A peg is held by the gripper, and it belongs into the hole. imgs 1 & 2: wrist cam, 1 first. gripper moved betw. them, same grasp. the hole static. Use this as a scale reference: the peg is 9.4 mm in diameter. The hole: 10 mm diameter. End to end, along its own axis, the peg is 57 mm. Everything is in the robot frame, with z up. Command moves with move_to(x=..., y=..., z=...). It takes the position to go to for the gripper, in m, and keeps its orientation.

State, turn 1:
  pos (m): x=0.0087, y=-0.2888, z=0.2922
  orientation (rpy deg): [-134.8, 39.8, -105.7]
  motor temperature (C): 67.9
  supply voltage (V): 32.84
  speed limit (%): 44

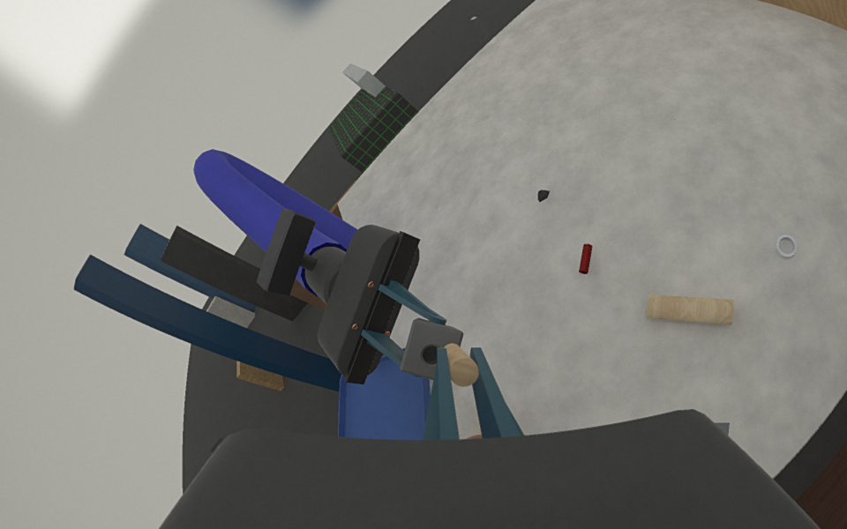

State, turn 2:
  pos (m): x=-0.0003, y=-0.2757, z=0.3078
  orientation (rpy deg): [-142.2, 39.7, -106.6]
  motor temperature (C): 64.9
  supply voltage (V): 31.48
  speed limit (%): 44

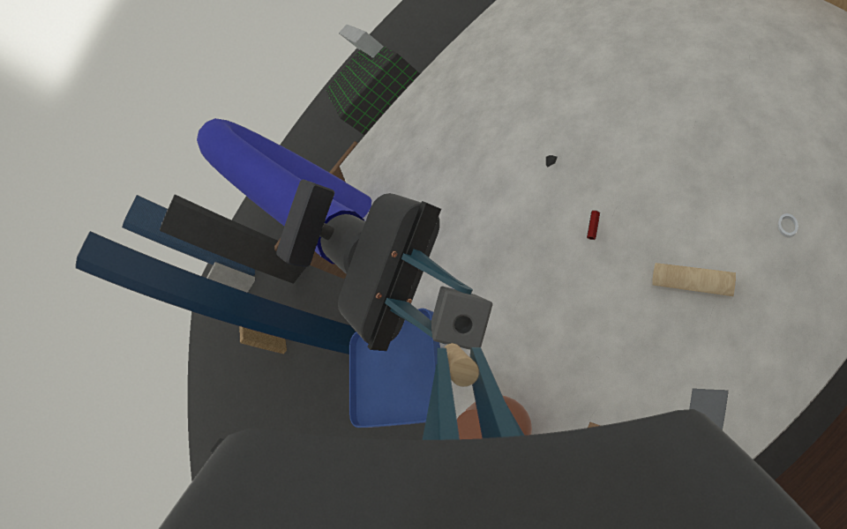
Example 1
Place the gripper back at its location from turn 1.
move_to(x=0.0087, y=-0.2888, z=0.2922)
